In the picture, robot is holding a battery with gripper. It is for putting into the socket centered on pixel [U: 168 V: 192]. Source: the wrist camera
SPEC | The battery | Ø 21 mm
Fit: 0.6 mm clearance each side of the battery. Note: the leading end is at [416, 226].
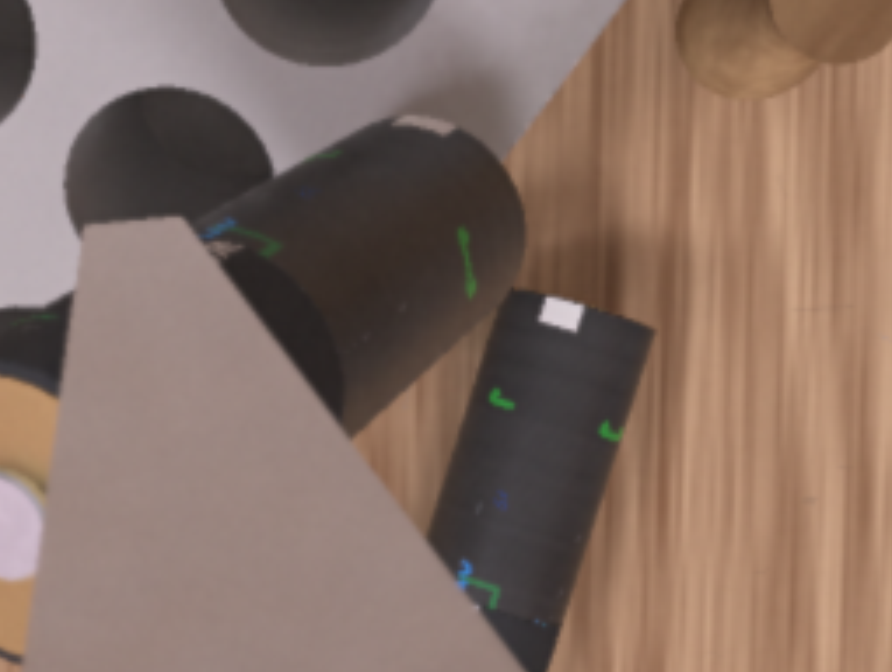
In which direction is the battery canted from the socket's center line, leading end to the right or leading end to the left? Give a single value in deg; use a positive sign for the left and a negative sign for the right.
-17

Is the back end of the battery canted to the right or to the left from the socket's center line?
Left

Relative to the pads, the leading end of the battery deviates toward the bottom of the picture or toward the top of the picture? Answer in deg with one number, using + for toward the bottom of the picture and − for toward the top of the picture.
3

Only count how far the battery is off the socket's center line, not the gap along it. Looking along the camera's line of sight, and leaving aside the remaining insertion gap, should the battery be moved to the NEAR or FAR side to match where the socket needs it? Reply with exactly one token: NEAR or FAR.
FAR

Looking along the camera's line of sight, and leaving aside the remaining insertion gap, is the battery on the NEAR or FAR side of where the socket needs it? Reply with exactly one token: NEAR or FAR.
NEAR

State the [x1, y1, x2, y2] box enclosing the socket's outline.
[64, 86, 276, 293]

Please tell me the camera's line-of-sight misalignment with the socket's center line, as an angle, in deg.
21°

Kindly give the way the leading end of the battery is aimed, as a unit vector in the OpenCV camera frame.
[0.53, -0.31, 0.79]

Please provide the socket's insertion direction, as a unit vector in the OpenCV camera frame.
[0.25, -0.38, 0.89]

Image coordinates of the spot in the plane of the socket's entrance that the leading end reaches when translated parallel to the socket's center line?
[422, 189]
